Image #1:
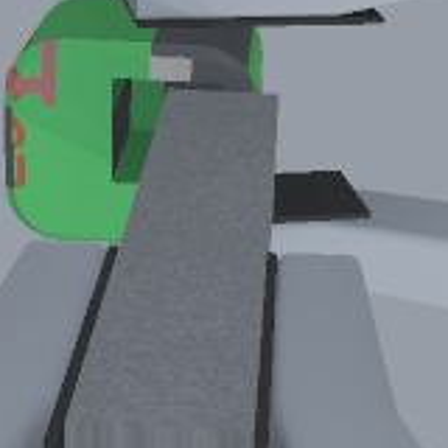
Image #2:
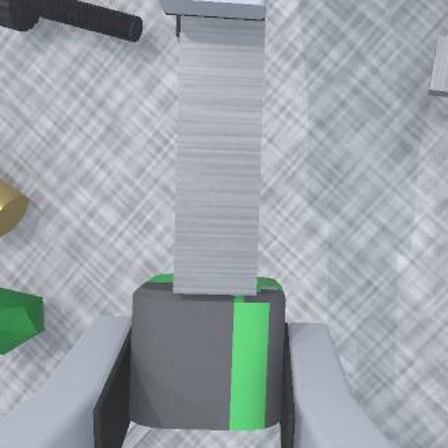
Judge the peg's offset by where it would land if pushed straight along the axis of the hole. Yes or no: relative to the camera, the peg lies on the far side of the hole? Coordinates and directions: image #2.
No
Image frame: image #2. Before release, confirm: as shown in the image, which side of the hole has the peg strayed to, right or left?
Left
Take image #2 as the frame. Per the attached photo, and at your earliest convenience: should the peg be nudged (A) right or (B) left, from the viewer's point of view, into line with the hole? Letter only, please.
A
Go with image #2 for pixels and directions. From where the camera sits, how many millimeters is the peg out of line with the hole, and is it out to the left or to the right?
1.2 mm, to the left
